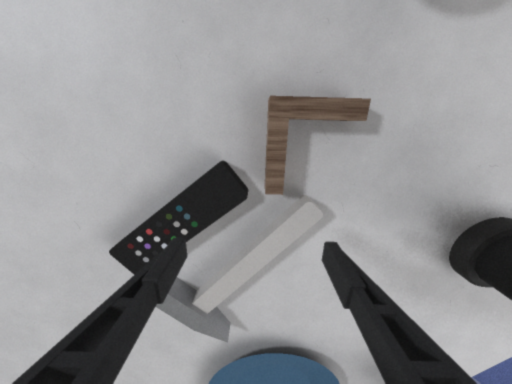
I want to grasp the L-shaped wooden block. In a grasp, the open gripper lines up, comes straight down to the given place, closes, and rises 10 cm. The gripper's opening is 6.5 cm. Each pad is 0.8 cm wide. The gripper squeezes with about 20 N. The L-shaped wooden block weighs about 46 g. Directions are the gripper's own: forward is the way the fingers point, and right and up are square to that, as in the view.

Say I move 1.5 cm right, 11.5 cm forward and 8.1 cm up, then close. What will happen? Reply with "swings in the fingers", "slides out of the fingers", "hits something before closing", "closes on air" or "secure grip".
hits something before closing

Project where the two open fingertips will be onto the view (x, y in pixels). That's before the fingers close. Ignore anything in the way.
(239, 94) and (312, 96)

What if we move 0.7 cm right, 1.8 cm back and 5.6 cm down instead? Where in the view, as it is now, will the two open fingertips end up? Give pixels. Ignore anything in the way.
(198, 367) and (332, 371)

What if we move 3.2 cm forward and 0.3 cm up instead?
(203, 212) and (307, 215)

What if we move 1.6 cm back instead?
(173, 270) and (334, 274)

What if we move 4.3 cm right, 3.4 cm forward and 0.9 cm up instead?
(272, 204) and (376, 207)

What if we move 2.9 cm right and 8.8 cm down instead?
(245, 366) and (349, 369)
